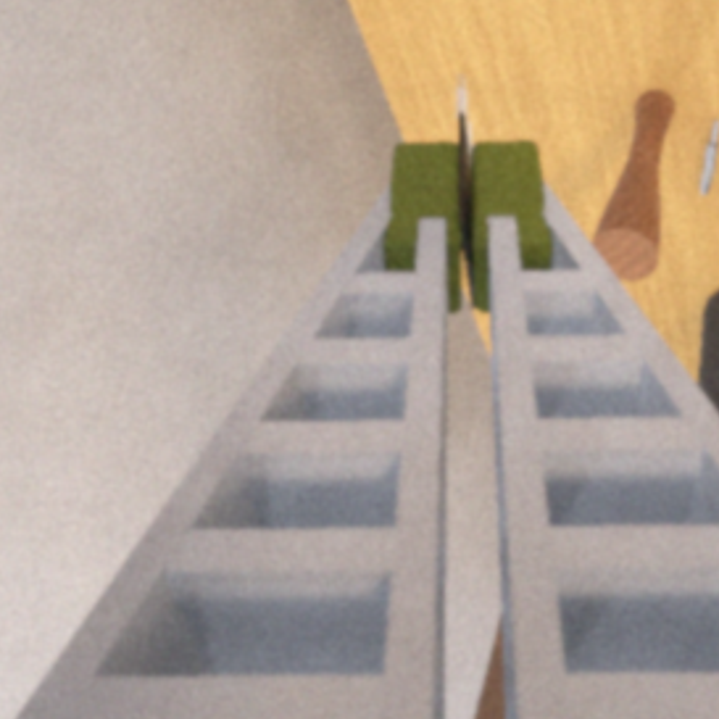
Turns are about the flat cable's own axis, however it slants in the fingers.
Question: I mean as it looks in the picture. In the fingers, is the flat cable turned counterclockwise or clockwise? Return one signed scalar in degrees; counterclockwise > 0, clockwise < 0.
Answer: 6
